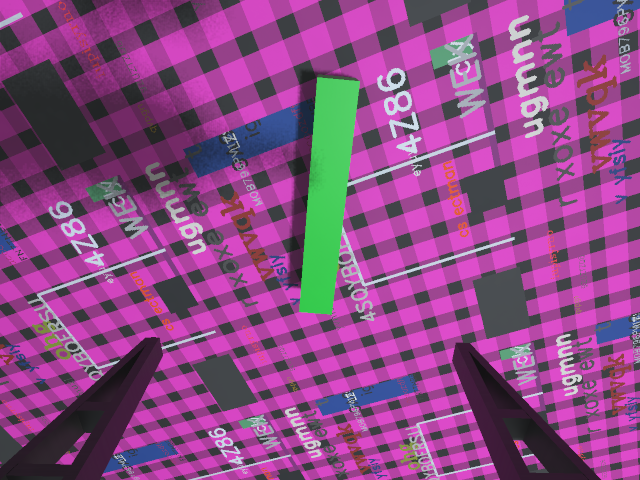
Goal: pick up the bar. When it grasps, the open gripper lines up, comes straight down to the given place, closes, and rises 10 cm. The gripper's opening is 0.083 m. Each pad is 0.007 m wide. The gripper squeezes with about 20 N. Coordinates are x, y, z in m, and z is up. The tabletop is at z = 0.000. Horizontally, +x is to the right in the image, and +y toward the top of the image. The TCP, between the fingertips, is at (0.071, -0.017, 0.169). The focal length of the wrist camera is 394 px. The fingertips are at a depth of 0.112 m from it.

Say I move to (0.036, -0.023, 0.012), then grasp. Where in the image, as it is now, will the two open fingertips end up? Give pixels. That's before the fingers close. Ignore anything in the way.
(199, 191) and (326, 194)

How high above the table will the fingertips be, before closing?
0.012 m

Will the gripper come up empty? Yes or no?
Yes
